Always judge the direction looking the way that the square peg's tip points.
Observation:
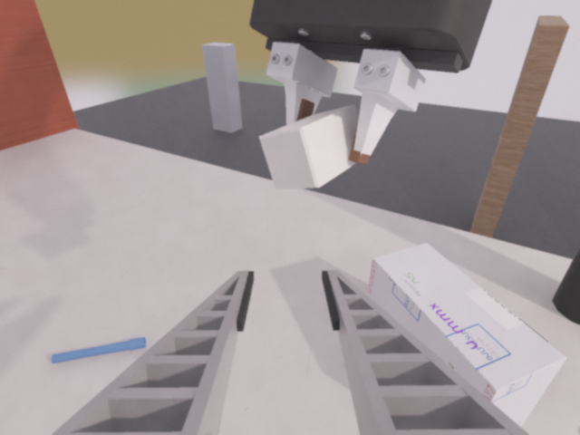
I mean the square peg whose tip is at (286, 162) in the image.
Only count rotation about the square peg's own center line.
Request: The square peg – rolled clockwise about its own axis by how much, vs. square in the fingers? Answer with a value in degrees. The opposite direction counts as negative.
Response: 20
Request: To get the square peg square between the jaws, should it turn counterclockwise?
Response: Yes
